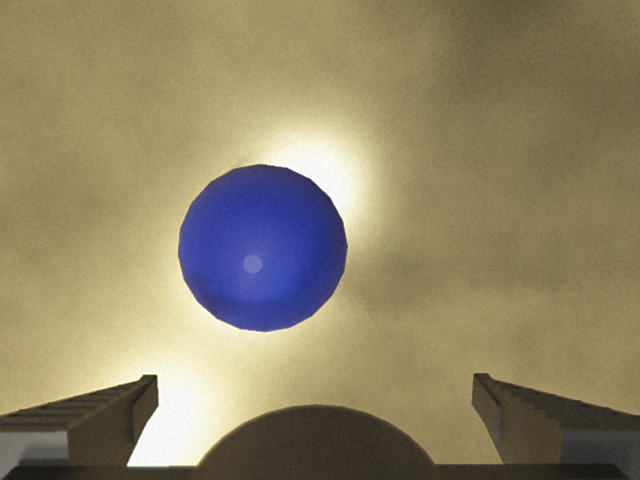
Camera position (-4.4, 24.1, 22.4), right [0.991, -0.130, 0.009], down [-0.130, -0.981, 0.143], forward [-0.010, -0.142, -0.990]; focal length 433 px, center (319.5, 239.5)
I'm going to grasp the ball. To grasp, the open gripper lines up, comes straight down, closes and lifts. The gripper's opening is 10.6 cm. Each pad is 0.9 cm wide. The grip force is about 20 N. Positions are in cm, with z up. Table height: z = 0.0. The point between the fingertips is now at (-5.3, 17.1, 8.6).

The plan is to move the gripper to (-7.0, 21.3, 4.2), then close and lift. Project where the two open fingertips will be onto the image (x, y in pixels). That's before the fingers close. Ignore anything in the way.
(138, 251) and (389, 251)

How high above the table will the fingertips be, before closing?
4.2 cm

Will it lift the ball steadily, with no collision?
Yes
